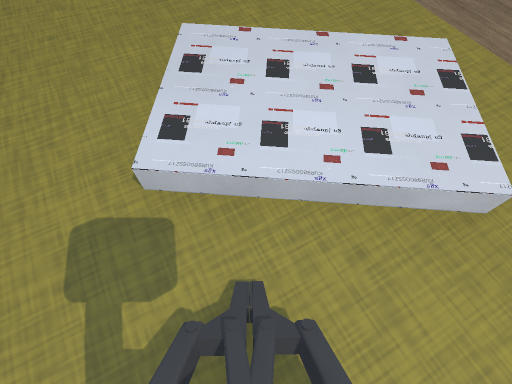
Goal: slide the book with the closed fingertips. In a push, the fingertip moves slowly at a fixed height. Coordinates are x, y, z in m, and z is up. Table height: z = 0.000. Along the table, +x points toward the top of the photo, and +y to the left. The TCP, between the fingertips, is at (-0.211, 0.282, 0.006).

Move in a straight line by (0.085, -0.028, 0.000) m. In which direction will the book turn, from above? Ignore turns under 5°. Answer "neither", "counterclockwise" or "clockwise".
neither
